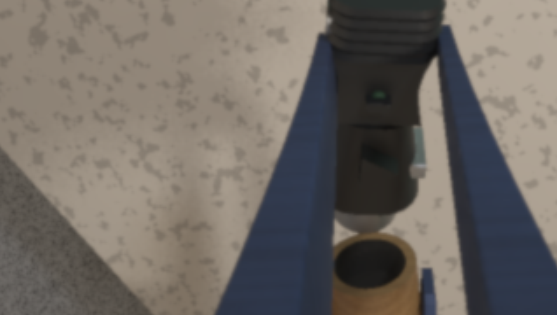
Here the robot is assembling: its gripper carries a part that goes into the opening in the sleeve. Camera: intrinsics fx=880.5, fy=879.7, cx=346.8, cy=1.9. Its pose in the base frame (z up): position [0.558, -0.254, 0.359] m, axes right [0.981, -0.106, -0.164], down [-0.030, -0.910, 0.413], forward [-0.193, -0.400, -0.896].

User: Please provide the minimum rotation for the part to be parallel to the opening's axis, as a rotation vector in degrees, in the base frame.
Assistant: [-12, 0, 12]
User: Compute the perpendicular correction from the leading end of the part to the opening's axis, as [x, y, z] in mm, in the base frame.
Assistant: [-0.1, 0.0, 0.1]
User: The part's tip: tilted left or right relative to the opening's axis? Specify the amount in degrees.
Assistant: left, 9 degrees
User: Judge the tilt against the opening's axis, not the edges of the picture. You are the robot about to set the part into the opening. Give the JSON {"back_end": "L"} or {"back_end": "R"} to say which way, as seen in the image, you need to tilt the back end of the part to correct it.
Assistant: {"back_end": "L"}
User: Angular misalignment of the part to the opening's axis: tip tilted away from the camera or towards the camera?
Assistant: away
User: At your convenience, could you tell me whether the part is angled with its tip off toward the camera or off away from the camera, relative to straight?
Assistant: Away
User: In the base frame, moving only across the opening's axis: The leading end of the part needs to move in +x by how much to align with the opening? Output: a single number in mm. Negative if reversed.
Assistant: -0.1
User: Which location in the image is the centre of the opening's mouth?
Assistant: (369, 262)
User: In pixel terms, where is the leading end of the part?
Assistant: (363, 207)
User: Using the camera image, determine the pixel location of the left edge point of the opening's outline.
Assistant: (333, 267)
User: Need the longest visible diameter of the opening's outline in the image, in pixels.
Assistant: 73 px
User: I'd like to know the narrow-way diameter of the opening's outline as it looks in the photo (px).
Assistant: 50 px
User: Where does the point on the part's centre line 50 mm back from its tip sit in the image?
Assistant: (380, 50)
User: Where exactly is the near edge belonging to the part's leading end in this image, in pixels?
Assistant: (365, 233)
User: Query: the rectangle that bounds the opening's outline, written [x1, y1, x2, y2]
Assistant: [333, 238, 406, 289]
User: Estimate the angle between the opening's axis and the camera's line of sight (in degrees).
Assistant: 49 degrees
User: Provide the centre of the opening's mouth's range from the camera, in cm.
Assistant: 22.6 cm
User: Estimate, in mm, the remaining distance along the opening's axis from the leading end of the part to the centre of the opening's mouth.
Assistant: 17.0 mm
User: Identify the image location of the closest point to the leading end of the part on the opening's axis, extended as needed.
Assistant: (362, 207)
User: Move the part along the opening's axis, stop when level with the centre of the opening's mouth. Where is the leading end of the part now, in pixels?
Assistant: (370, 262)
